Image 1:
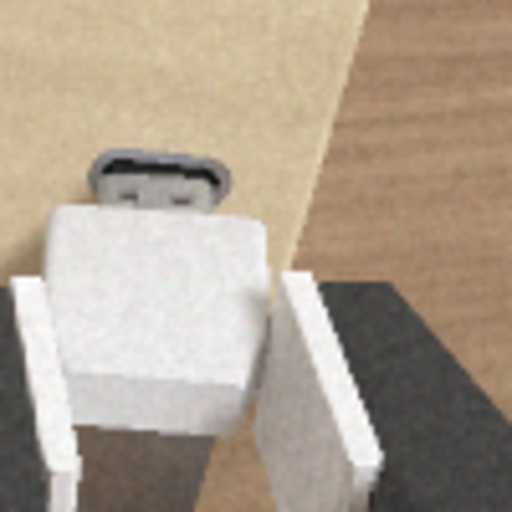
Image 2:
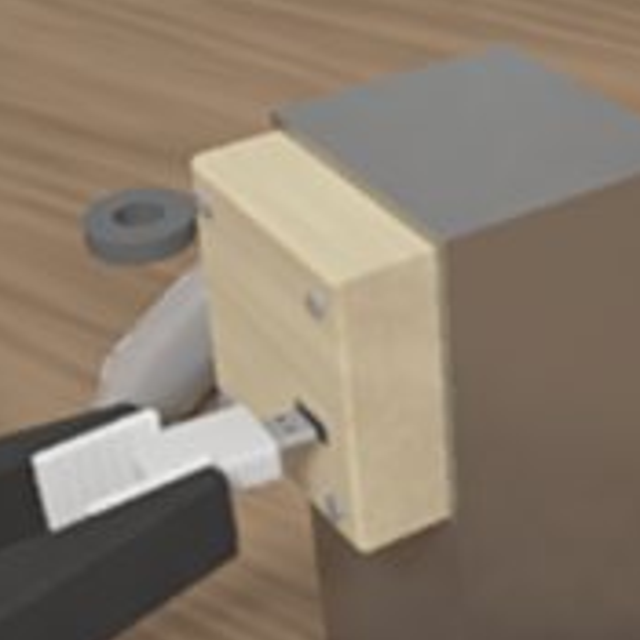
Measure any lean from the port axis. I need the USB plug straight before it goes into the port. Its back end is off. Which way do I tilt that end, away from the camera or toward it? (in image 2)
Toward the camera.

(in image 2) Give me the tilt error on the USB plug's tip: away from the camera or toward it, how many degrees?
Toward the camera, 5°

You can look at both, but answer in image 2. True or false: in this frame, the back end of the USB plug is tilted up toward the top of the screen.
True
